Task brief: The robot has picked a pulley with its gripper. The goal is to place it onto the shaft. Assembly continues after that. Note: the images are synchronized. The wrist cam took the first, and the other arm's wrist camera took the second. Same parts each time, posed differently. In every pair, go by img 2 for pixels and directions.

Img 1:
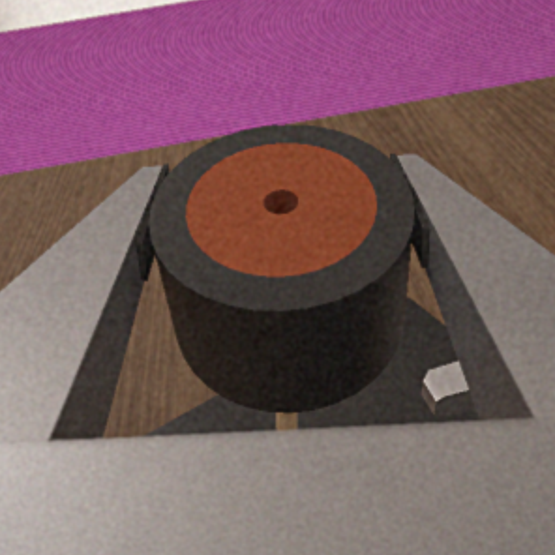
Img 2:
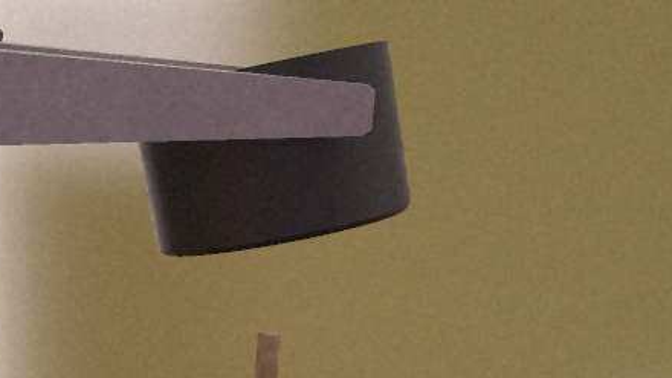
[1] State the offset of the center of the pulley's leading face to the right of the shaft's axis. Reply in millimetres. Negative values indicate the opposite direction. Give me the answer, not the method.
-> 0.7
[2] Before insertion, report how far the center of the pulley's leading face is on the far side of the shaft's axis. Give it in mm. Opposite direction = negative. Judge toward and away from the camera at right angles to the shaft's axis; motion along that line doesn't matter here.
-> -1.2
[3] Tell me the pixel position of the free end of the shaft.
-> [269, 332]
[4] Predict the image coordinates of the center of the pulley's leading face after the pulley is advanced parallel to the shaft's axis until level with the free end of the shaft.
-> [274, 334]

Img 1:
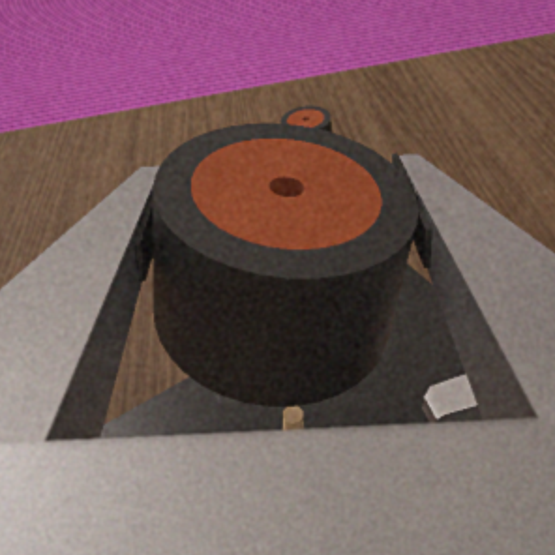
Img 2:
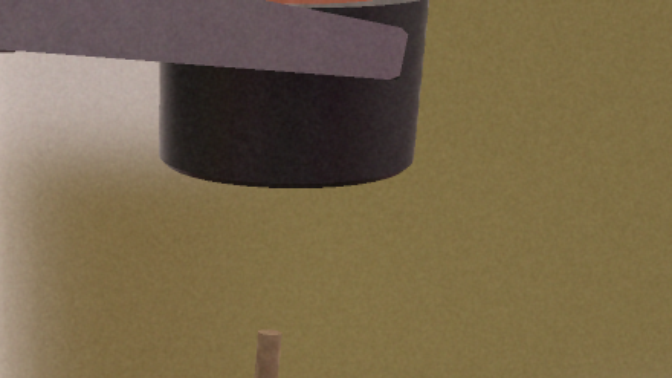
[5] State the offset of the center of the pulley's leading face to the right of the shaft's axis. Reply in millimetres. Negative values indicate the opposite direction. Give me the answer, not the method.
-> 0.0
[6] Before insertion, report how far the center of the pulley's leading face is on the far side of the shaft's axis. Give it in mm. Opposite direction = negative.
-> 2.4
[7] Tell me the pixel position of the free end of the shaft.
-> [269, 332]
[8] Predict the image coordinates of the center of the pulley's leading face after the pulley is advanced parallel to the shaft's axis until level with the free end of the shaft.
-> [270, 328]
